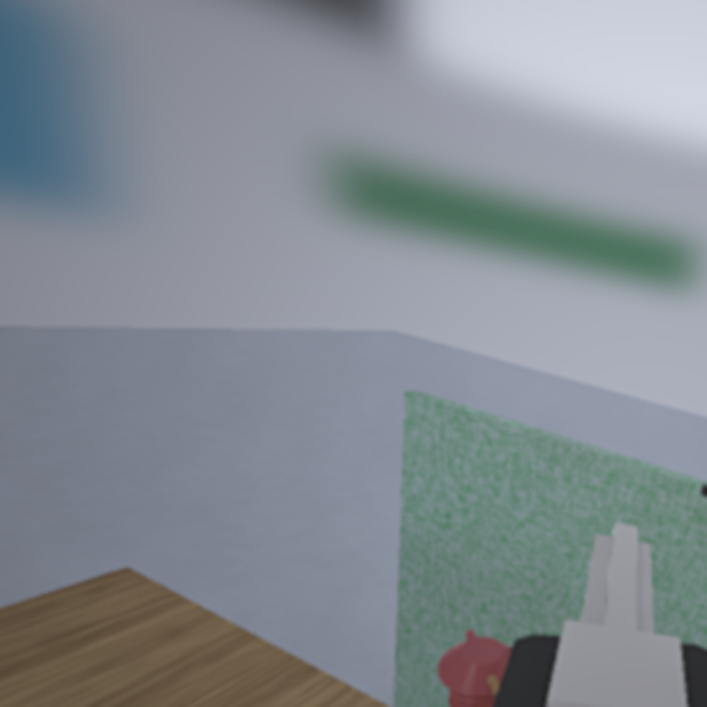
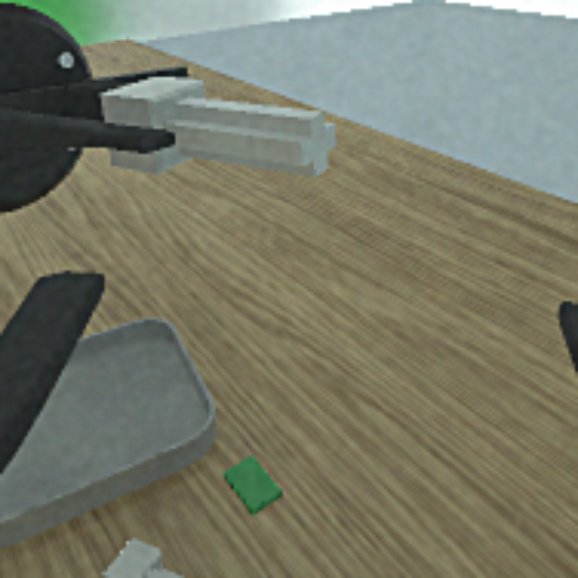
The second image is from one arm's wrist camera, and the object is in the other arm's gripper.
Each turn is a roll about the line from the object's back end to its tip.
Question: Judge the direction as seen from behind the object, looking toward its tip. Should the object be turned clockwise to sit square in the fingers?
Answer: No
